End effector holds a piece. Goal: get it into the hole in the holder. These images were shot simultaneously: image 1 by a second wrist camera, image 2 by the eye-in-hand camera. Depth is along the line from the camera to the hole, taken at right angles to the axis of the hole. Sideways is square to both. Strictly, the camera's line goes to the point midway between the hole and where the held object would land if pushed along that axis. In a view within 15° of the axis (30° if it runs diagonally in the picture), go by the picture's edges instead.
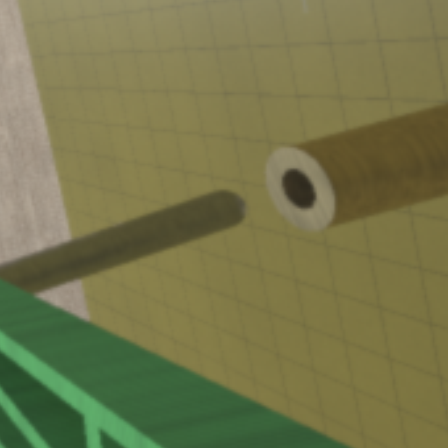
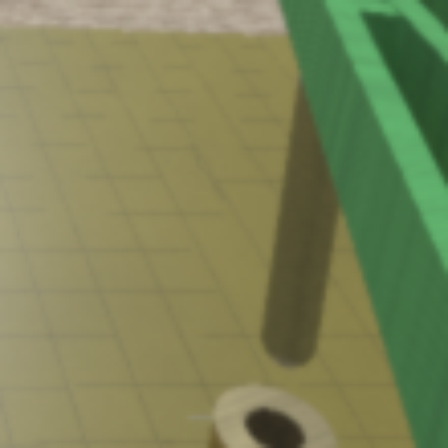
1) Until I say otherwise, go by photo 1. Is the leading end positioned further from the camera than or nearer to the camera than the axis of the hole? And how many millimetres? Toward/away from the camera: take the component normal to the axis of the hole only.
1 mm further
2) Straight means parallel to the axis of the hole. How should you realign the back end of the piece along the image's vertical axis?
Tilt it up
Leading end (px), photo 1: [241, 203]
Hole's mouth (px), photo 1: [298, 189]
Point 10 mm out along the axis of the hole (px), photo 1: [226, 208]
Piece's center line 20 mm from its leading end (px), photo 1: [102, 250]
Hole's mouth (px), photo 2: [274, 430]
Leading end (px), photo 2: [285, 360]
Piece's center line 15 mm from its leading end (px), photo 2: [306, 226]
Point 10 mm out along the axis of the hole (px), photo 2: [292, 342]
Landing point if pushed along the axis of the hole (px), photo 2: [272, 425]
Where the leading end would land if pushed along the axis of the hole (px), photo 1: [295, 188]
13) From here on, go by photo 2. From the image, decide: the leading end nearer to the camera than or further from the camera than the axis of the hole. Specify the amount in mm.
0 mm
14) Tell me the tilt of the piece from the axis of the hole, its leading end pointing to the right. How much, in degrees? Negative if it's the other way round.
2.0
